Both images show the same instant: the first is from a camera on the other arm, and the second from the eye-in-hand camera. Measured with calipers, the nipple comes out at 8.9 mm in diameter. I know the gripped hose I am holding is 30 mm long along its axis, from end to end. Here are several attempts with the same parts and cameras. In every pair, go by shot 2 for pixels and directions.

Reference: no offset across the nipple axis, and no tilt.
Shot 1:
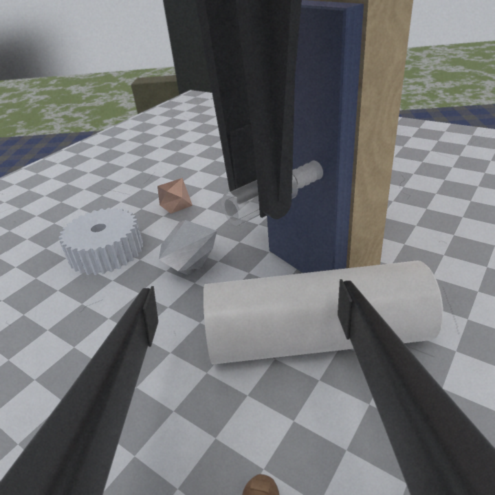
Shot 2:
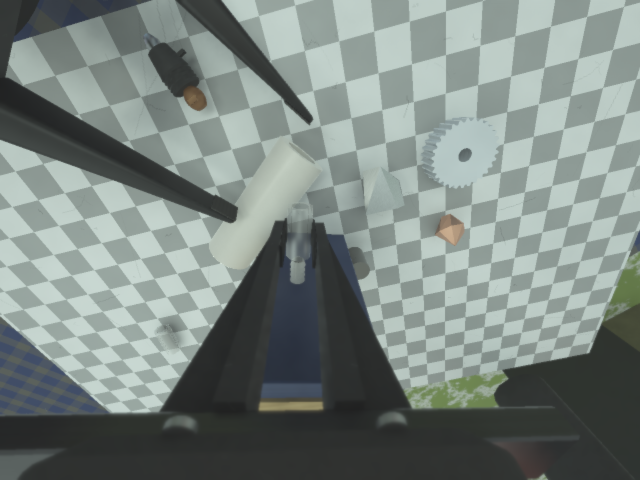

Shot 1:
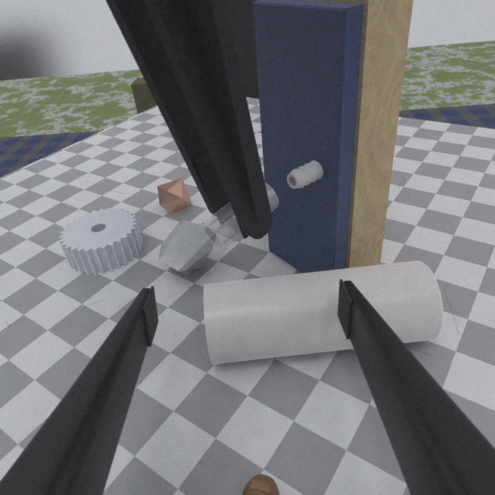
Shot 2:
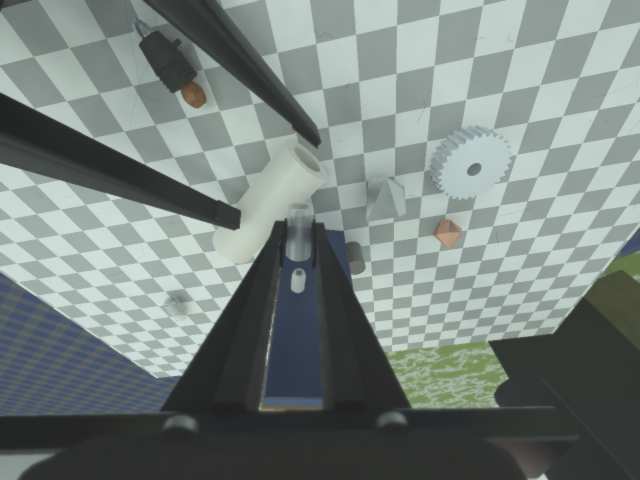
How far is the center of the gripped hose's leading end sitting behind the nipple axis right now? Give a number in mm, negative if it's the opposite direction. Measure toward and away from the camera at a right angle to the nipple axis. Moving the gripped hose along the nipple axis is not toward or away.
-1.0

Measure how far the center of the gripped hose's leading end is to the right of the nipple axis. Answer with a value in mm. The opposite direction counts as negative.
-1.6
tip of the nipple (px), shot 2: [299, 272]
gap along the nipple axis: 15.5 mm

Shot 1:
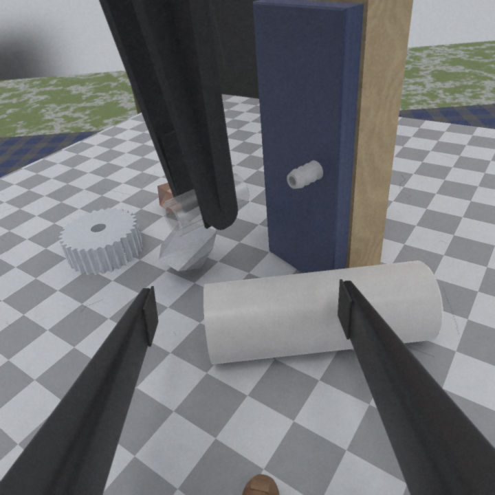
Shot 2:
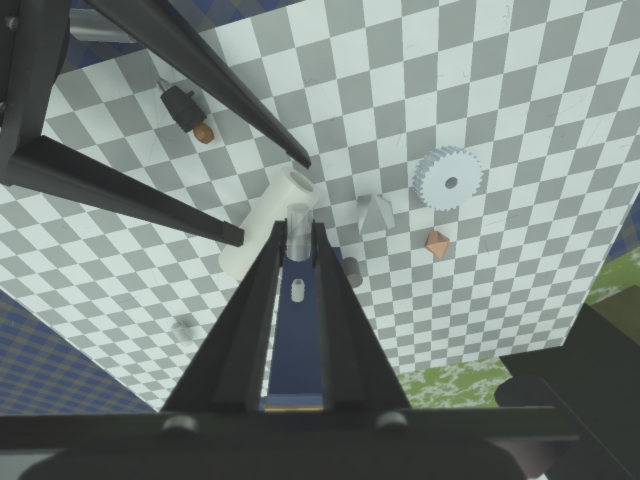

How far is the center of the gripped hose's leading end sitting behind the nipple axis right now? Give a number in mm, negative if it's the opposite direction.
-8.1

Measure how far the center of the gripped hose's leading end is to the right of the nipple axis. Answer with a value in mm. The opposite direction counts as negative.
-0.7
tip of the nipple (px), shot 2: [298, 282]
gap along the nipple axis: 28.8 mm

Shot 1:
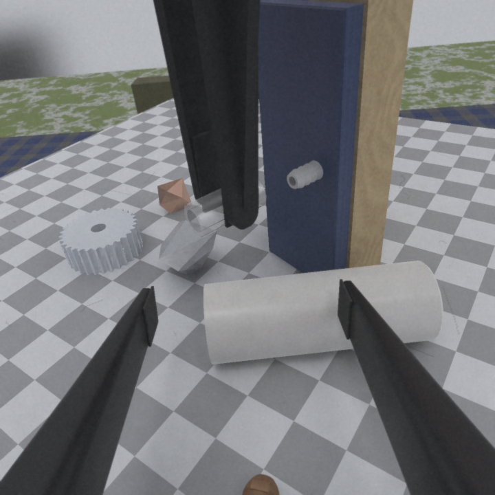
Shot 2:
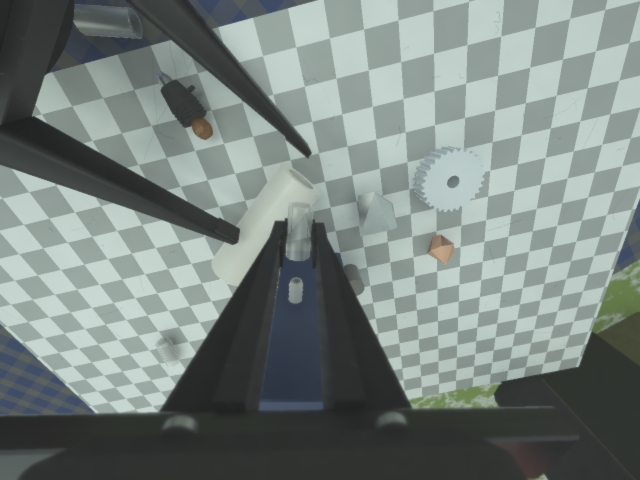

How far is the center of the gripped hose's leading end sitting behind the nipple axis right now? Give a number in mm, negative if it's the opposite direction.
-3.7

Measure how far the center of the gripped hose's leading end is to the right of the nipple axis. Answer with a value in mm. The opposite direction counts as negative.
-0.1
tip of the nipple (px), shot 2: [296, 280]
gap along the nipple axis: 20.0 mm

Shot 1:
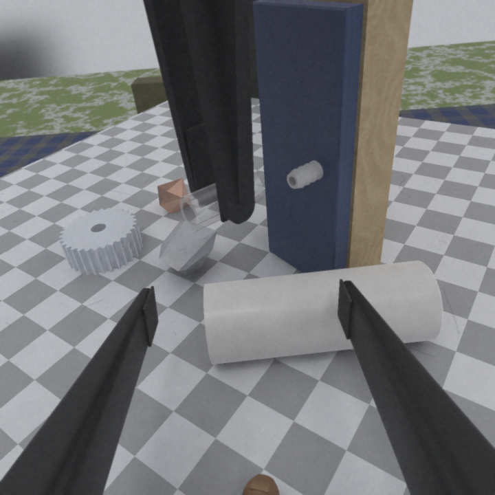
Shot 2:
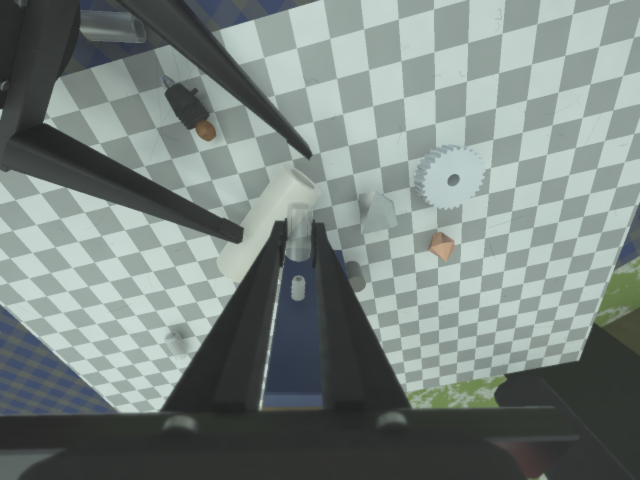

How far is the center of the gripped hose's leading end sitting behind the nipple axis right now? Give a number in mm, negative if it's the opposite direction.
-7.0

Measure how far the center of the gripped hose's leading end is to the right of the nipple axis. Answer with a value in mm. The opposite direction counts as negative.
-0.9
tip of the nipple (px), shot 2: [298, 278]
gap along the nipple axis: 21.7 mm
